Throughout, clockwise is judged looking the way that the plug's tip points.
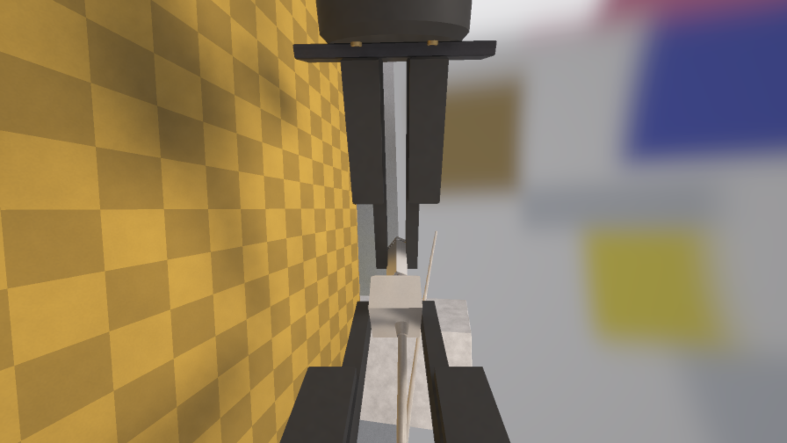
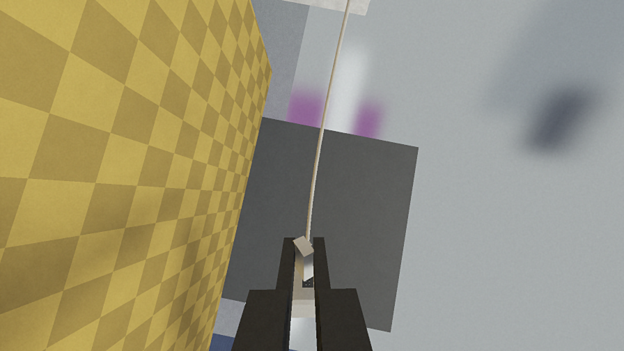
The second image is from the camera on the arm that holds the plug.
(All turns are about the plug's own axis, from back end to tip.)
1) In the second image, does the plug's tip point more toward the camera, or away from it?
away
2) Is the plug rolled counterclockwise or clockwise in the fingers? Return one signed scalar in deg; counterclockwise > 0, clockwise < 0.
30
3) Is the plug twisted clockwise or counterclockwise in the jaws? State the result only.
counterclockwise
